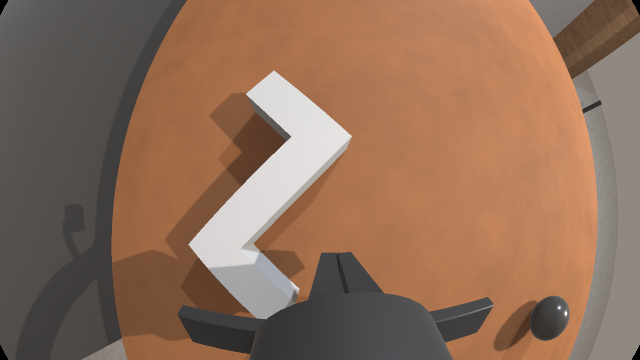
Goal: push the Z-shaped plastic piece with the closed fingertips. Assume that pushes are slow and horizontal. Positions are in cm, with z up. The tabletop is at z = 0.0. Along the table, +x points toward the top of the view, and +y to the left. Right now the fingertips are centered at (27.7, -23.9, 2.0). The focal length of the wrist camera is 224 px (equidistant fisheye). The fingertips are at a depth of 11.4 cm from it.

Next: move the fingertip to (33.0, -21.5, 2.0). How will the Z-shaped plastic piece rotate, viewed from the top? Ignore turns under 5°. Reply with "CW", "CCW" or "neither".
CCW

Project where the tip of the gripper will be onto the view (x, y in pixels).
(290, 164)

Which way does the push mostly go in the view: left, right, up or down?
up

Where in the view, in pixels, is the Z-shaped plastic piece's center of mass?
(269, 194)

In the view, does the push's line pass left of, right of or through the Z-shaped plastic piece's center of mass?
Right of it
